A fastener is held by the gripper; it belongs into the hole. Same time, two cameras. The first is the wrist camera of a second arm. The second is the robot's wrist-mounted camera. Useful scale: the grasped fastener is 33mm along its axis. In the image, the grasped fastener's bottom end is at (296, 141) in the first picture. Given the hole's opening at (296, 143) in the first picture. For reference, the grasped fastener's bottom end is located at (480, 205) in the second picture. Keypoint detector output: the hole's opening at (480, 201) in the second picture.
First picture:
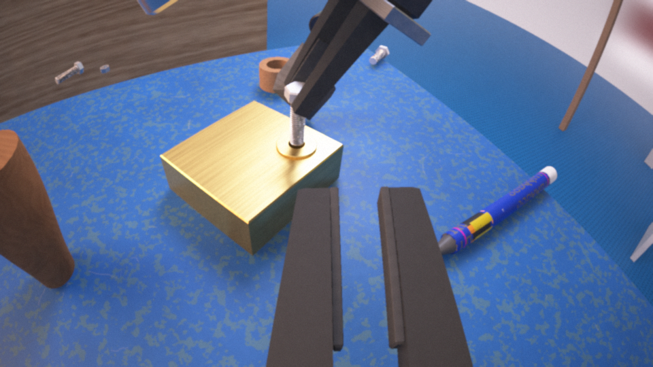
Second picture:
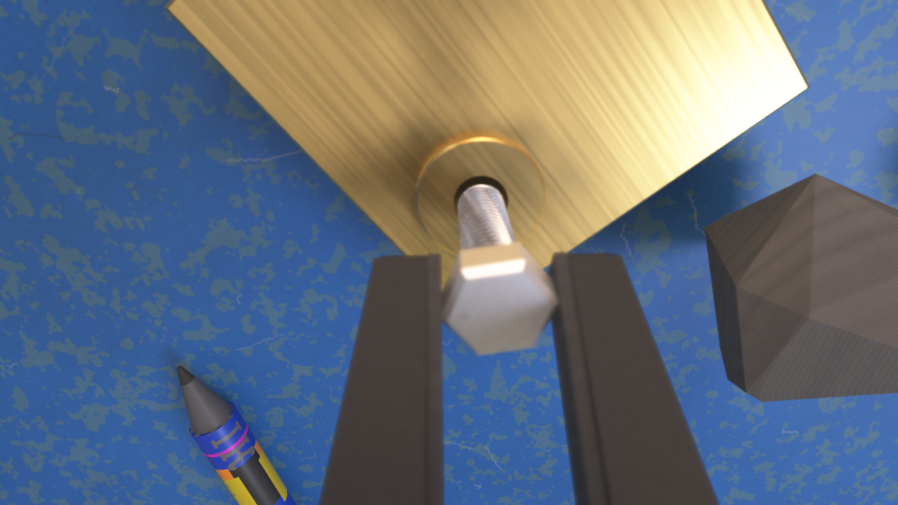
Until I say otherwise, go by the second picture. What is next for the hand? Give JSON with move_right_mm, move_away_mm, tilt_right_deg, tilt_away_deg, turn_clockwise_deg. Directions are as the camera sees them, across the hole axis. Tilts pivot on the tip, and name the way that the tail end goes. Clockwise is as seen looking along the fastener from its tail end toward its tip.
{"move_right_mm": 0.1, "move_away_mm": -0.1, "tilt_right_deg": 0, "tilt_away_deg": 0, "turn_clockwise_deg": 0}
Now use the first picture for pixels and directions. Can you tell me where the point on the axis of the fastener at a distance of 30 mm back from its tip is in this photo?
(299, 92)
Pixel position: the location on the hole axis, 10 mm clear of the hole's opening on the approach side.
(297, 128)
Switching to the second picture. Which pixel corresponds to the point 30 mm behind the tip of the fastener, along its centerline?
(497, 300)
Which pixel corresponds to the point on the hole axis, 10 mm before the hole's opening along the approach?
(485, 226)
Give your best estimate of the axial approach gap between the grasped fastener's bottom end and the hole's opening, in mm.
1 mm
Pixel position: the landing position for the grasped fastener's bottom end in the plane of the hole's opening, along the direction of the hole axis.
(480, 202)
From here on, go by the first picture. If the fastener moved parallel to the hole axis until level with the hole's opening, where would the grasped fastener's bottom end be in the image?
(296, 143)
